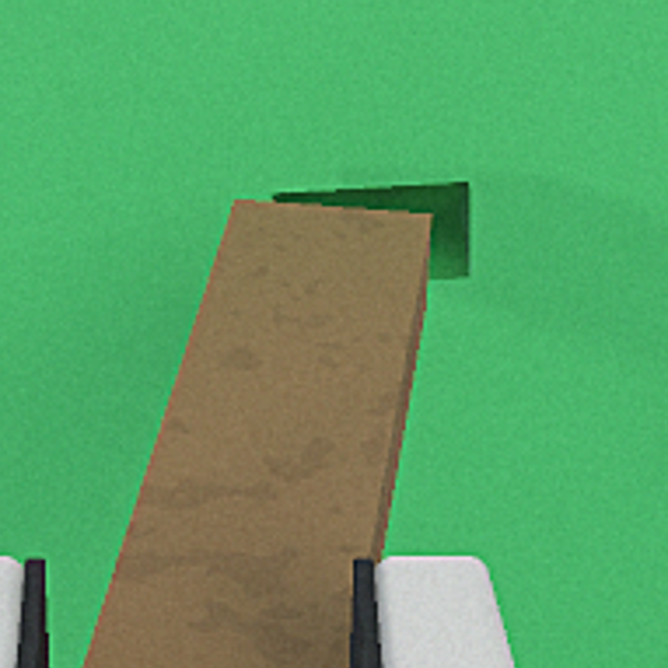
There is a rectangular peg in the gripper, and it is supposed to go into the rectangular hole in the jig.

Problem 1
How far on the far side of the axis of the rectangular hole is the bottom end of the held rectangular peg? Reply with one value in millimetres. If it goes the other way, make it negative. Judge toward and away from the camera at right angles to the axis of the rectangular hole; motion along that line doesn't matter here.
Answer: -5
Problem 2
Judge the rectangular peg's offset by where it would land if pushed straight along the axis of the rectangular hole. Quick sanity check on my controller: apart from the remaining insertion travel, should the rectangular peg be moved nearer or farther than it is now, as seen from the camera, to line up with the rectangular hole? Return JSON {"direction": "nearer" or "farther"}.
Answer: {"direction": "farther"}
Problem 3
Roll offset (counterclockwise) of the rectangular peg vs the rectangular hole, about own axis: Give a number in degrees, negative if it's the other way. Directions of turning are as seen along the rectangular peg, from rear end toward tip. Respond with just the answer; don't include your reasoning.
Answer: -4.0
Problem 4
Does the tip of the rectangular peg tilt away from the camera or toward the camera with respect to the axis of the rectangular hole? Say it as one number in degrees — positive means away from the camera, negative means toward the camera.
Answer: 4.4
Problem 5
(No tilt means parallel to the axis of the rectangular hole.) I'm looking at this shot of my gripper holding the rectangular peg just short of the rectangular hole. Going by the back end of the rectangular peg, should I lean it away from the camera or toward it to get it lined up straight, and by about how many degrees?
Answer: Away from the camera, 4.4°
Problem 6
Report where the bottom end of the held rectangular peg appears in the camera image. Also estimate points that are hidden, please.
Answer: x=331, y=251
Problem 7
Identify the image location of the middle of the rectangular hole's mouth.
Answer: x=372, y=236
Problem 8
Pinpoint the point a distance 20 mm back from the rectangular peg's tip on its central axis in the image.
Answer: x=286, y=433
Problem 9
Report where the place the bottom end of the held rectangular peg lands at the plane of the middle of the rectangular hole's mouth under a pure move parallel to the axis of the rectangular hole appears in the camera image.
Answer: x=325, y=176
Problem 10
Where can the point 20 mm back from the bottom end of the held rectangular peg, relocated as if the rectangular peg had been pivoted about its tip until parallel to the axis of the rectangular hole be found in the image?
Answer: x=347, y=454
